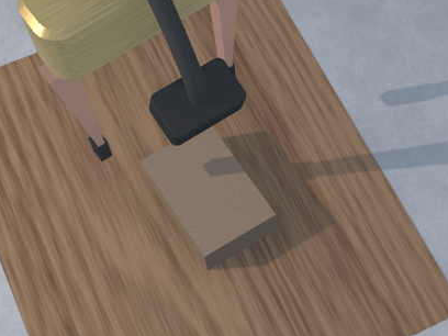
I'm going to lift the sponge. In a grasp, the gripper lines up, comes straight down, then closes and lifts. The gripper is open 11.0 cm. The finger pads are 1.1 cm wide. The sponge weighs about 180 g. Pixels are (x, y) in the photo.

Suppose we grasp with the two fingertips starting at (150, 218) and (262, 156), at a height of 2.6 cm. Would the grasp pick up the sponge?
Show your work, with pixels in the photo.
Way in: clear.
The fingers overlap it by 0.4 cm from their tips.
Width at the pads: 6.8 cm
Once gripped, the pads press on it head-on.
Weight: about 180 g
Center of mass: (208, 195), 0.3 cm horizontally from the middle of where it's gripped
The pads can hold that.
Answer: Yes.
